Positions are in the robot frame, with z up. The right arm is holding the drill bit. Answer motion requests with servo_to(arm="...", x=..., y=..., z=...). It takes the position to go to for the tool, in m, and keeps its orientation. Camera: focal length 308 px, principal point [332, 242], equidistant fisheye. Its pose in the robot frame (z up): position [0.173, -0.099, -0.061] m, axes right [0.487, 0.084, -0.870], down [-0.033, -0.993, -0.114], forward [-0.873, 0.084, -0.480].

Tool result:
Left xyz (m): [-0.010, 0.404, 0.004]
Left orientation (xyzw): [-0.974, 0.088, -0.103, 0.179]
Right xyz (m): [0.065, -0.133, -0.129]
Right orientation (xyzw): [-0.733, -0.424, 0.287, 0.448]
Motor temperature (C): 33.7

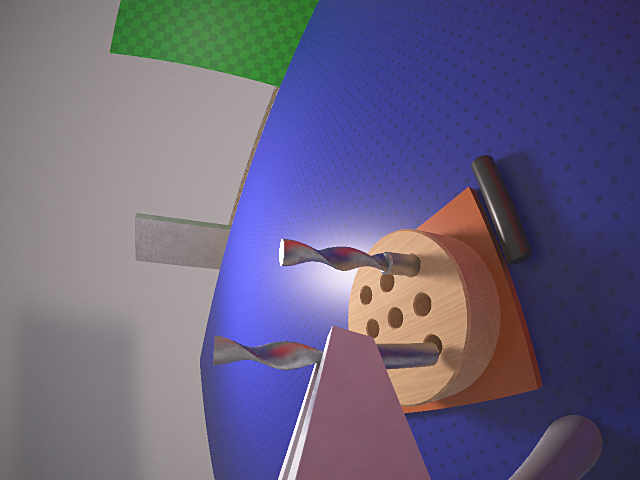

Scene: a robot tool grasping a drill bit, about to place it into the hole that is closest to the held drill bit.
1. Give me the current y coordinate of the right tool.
-0.133
